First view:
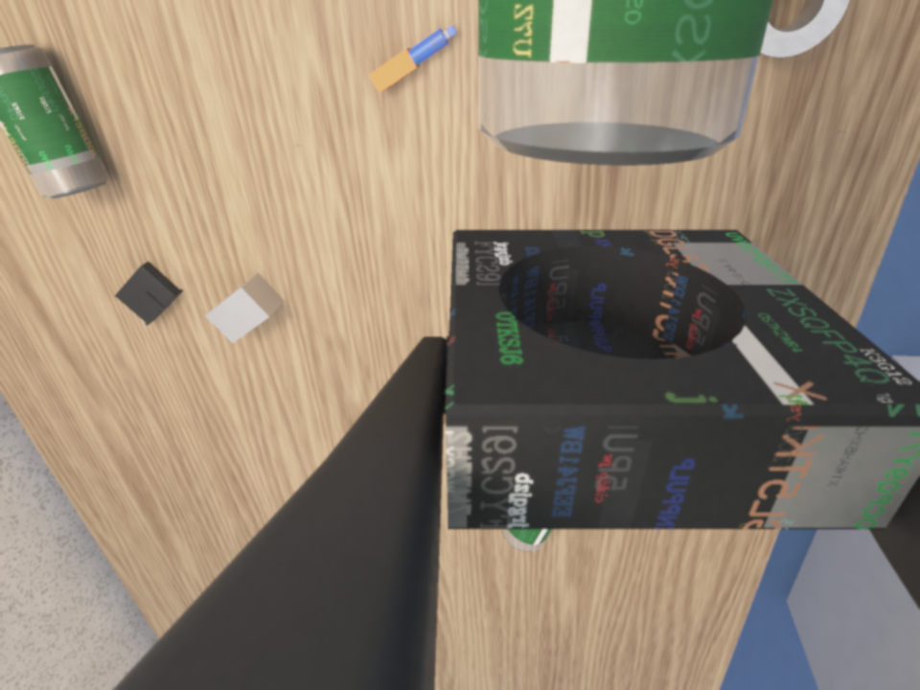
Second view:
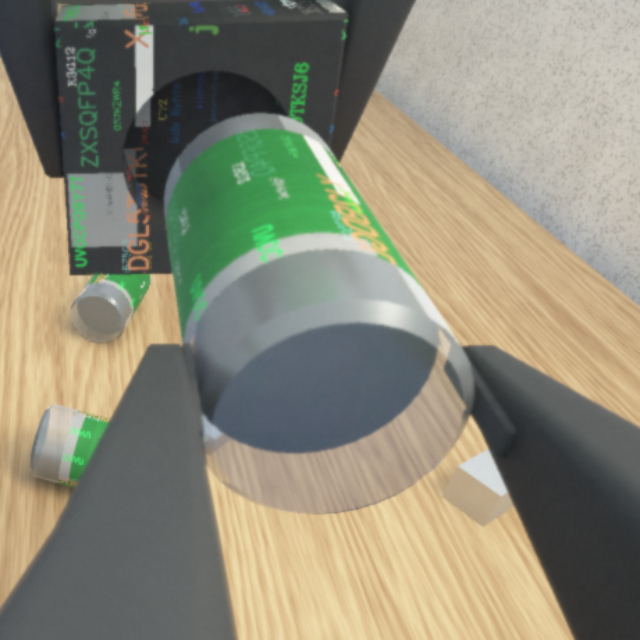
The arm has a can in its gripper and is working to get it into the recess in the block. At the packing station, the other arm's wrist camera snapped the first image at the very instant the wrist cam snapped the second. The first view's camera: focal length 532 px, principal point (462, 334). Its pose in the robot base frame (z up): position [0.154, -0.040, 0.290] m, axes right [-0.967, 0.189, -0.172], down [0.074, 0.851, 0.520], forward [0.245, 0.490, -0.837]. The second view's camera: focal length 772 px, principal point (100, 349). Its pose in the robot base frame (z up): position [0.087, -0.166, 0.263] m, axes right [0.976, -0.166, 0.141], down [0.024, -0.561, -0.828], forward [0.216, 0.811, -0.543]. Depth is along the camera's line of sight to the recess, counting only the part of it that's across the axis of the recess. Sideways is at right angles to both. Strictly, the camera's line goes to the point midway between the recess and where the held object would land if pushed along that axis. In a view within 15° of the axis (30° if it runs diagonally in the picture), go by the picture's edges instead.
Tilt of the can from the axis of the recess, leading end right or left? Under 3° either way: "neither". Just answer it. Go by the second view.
neither
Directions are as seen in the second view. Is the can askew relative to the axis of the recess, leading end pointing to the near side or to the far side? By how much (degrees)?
2° to the near side
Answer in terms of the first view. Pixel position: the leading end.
(602, 140)
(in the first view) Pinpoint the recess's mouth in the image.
(617, 291)
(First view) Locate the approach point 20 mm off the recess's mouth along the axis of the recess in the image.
(637, 175)
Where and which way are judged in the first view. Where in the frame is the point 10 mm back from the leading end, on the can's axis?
(610, 63)
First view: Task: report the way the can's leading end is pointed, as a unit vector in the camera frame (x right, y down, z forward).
[0.01, 0.86, 0.51]
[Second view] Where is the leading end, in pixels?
(249, 196)
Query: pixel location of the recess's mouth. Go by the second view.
(208, 159)
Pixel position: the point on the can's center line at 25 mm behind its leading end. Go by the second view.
(269, 250)
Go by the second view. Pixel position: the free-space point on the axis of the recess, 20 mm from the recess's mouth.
(216, 190)
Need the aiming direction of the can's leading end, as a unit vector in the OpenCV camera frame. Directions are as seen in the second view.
[0.01, -0.56, 0.83]
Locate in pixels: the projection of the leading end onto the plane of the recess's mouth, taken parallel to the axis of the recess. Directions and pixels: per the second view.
(234, 156)
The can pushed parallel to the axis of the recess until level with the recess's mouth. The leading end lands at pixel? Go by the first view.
(581, 293)
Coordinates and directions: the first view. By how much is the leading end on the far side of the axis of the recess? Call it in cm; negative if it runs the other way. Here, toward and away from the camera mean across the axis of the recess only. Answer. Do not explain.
-0.2
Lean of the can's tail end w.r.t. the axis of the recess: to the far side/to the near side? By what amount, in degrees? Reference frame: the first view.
1° to the far side
